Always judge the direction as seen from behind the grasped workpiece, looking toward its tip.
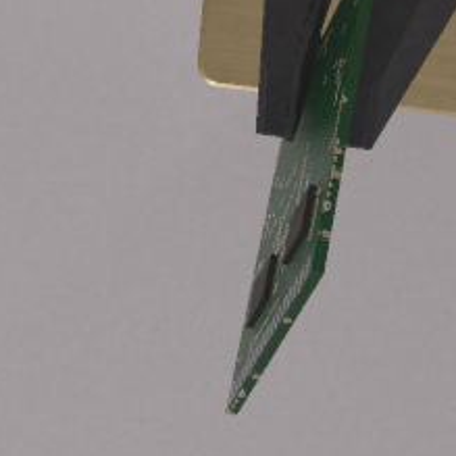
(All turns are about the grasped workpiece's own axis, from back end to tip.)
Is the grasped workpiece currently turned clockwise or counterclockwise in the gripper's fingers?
counterclockwise
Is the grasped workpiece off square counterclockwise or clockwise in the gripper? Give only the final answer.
counterclockwise
